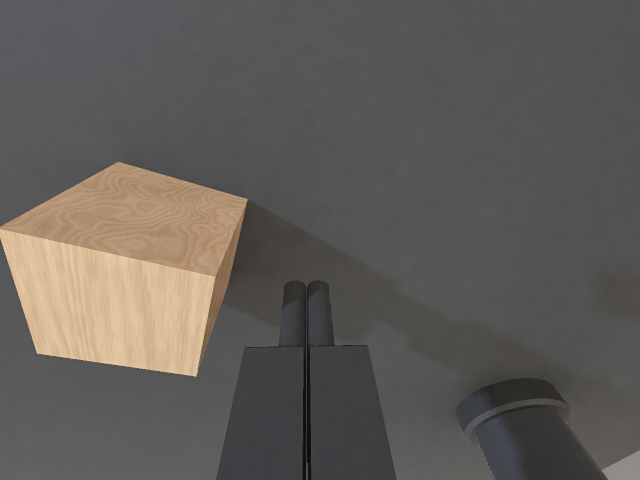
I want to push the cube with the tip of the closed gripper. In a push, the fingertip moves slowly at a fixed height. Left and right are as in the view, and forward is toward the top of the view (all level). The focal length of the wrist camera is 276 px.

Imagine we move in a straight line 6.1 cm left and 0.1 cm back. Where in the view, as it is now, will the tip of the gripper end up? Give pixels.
(181, 300)

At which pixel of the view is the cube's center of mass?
(156, 266)

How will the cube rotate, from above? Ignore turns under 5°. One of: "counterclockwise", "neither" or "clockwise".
clockwise
